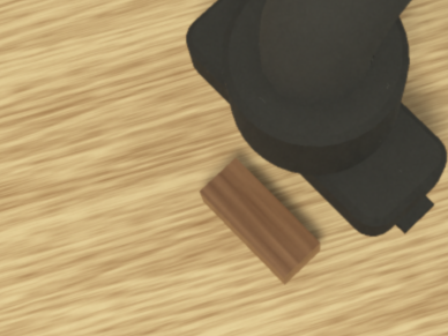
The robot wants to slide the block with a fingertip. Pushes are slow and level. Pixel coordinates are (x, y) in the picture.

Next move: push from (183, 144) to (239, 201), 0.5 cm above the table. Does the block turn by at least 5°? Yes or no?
No
